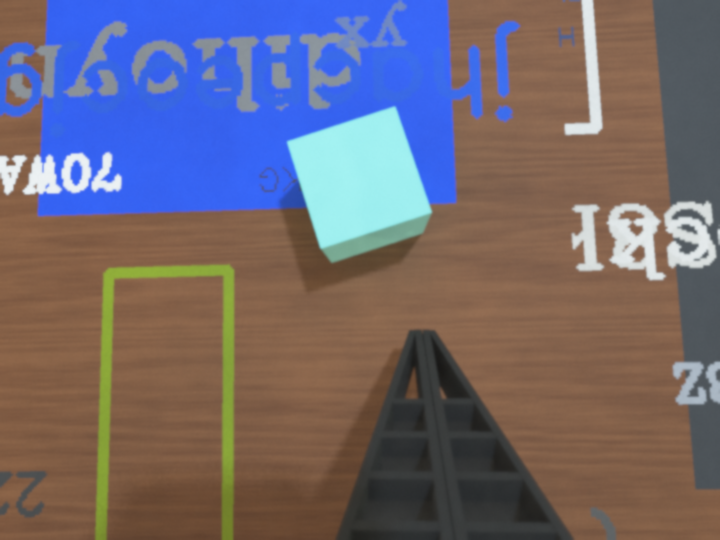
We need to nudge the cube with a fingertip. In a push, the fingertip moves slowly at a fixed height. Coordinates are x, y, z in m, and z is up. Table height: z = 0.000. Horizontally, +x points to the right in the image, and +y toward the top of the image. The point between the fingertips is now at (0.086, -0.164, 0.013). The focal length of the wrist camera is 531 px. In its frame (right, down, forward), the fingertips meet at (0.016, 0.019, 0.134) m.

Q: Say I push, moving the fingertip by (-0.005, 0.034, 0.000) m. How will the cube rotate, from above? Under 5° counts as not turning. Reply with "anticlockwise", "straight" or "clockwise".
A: anticlockwise

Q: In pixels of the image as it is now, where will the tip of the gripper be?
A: (401, 213)

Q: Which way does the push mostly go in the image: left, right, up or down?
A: up

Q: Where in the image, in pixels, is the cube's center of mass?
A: (360, 191)

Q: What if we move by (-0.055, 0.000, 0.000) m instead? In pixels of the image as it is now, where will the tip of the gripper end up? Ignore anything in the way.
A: (208, 346)
